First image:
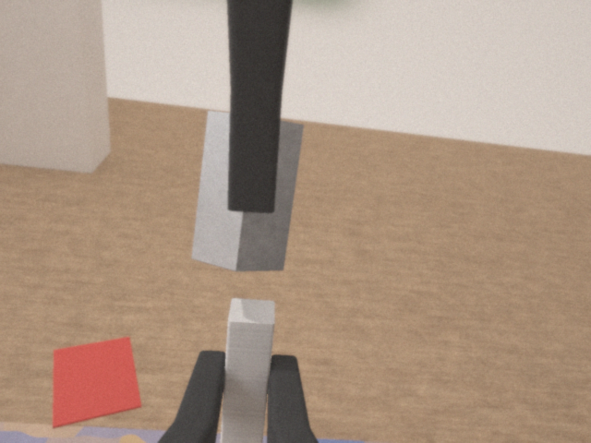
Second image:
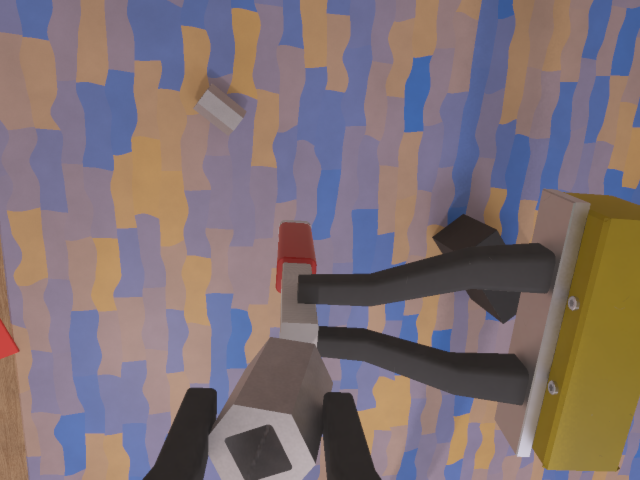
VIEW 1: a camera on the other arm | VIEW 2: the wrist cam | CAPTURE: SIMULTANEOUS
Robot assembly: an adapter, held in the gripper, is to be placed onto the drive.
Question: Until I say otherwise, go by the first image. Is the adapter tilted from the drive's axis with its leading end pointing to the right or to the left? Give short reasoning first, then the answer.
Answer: Leading end at (239, 259)
10 mm back along its center line: (244, 224)
If it were straight, that would be at (242, 225)
The difference has a component of 1.9 px to the right
At about 3.7 px/mm, that's 1.9 / 3.7 = 0.5 mm
Its back end leans asin(0.5 / 10) = 3° that way, so its leading end points to the left
Answer: left
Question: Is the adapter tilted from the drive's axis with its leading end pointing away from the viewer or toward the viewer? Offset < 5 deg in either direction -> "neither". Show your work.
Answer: If it were straight, the adapter would be seen about 65° from end-on
It's seen about 77° from end-on
Its back end leans 77 - 65 = 12° away from the viewer, so its leading end points toward the viewer
Answer: toward
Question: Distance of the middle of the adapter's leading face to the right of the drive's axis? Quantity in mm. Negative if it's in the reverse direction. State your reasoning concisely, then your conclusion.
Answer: Leading end at (239, 259), drive at (252, 310)
Gap along the axis ≈ 14.2 mm
Pushed straight on, it lands at (236, 304)
Its miss has a component of 16.2 px to the left
Scale that way ≈ 3.53 px/mm
Offset = 16.2 / 3.53 = 4.6 mm
Answer: -4.6
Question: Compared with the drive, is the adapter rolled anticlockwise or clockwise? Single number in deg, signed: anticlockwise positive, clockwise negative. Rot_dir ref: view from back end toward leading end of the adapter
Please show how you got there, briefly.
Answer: Across its leading end, its midline runs from (194, 259) to (280, 259)
Matched to the drive, that would run from (192, 253) to (286, 265)
So it's rolled about 29° anticlockwise
Answer: +29
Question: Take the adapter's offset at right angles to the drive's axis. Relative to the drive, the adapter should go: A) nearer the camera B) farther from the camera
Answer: A
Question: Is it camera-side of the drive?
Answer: No.
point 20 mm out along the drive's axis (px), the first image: (257, 245)
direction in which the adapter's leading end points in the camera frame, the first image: [-0.14, 0.98, 0.14]
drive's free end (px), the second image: (298, 340)
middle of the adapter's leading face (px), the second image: (289, 375)
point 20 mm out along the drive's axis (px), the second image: (299, 372)
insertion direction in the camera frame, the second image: [-0.06, -0.30, 0.95]
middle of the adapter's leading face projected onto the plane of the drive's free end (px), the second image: (289, 352)
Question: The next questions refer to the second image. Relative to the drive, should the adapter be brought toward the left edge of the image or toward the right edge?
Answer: It should be brought toward the right edge.
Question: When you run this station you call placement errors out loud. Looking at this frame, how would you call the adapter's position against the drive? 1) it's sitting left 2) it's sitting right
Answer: 1
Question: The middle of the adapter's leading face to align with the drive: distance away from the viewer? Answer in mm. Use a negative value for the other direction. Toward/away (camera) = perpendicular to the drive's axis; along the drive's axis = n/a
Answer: -4.4
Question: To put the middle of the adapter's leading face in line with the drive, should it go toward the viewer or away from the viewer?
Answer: toward
